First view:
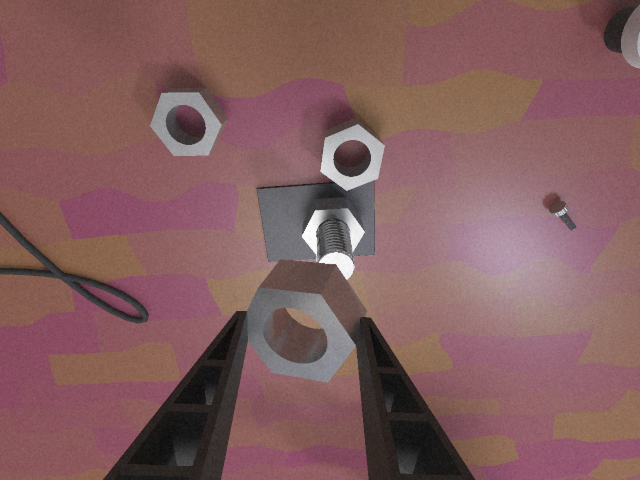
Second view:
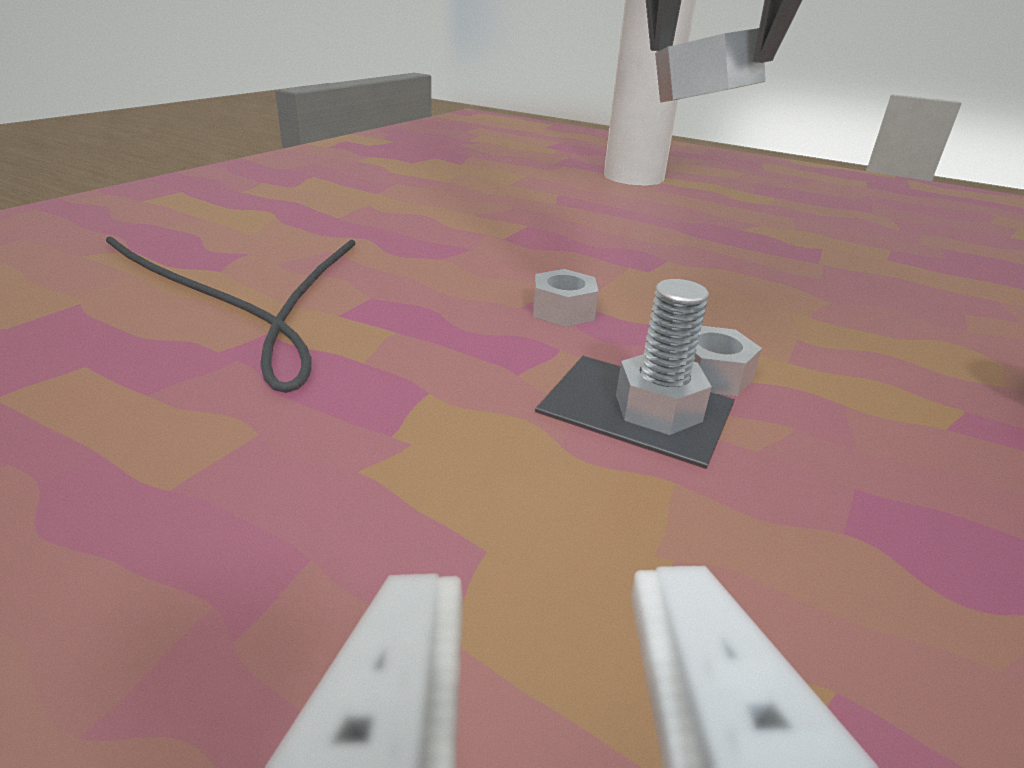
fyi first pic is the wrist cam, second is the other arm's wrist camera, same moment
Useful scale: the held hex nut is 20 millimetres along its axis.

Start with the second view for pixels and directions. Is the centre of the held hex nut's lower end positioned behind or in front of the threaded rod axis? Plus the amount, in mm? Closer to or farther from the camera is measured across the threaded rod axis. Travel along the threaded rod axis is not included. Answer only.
34.4 mm behind

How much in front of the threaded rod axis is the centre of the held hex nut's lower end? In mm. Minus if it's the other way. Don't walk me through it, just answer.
-34.4

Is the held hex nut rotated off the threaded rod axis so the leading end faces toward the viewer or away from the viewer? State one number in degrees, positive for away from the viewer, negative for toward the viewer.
-6

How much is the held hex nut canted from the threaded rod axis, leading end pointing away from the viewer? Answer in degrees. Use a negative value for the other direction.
-6

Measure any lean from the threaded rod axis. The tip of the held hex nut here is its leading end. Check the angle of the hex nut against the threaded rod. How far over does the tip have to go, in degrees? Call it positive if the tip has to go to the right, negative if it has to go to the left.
-16°

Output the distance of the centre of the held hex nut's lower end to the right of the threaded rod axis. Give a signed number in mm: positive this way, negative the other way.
-4.5

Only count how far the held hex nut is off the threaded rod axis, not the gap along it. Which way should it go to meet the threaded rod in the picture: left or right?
Right

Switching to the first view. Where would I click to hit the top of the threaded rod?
[335, 268]

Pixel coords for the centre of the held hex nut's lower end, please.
[311, 303]

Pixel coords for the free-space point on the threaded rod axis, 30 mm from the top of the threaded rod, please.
[338, 298]

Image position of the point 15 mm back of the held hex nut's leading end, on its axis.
[299, 327]

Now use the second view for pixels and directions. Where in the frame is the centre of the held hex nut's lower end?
[710, 92]

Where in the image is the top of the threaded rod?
[682, 288]

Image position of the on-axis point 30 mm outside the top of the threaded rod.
[695, 222]

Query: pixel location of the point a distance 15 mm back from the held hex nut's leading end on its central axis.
[707, 54]

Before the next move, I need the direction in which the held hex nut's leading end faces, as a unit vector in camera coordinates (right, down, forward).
[0.19, 0.92, 0.35]

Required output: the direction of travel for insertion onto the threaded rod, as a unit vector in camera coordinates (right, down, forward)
[-0.05, 0.85, 0.52]

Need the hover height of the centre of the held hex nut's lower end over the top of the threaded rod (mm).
76.5

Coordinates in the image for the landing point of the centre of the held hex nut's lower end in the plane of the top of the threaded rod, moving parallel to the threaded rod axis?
[678, 260]

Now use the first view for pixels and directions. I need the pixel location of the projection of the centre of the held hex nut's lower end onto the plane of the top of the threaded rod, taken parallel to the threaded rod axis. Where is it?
[313, 220]

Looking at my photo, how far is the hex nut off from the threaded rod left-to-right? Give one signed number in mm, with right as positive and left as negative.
-12.1 mm
